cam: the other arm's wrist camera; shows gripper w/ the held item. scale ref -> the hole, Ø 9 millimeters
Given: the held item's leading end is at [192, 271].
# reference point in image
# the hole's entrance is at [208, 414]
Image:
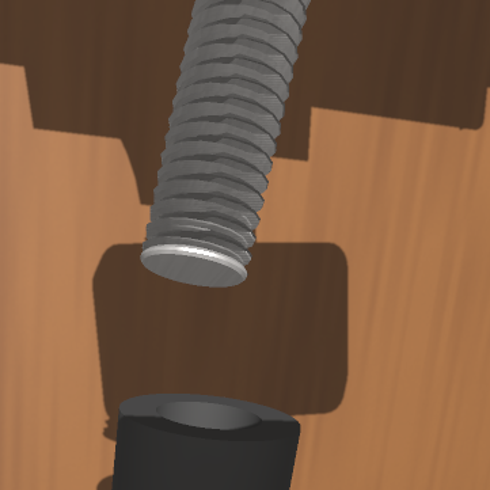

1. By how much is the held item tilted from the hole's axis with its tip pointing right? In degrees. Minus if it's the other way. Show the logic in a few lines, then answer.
Tip at [192, 271]
10 mm back along its center line: [223, 131]
If it were straight, that would be at [211, 115]
The difference has a component of 13.3 px right
At about 14.72 px/mm, that's 13.3 / 14.72 = 0.9 mm
Its back end leans asin(0.9 / 10) = 5° that way, so its tip points left
Answer: -5

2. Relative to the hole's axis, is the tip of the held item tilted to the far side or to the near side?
near side

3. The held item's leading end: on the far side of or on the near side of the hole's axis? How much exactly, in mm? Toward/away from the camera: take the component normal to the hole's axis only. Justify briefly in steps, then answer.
Tip at [192, 271], hole at [208, 414]
Gap along the axis ≈ 11.8 mm
Pushed straight in, it lands at [173, 429]
Its miss has a component of 19.0 px to the near side
Scale that way ≈ 3.09 px/mm
Offset = 19.0 / 3.09 = 6.1 mm
Answer: 6.1 mm to the near side

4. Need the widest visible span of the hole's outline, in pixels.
107

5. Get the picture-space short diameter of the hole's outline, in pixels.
25
